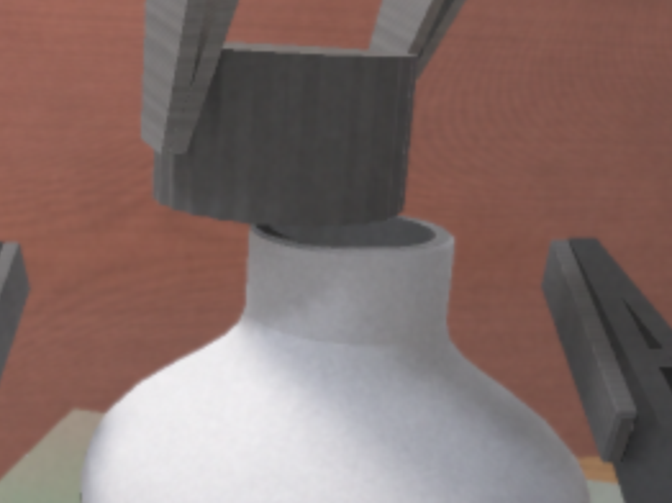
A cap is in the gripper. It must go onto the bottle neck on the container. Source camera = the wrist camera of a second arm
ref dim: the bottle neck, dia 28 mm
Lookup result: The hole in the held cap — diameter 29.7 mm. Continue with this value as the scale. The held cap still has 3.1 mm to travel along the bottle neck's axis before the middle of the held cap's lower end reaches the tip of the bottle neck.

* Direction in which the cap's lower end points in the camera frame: [-0.05, 0.97, 0.25]
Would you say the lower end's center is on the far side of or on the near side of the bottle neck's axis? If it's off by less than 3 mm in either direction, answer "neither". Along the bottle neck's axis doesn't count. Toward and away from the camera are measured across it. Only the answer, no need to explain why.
neither
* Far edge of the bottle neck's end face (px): (349, 209)
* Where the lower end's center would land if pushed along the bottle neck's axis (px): (277, 221)
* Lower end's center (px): (278, 199)
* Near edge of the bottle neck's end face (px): (354, 250)
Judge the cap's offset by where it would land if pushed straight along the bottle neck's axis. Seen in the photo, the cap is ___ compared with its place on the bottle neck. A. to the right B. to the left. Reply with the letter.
B
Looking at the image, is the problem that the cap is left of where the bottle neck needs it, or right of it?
It's left of it.
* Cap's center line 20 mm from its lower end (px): (286, 50)
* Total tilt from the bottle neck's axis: 0°
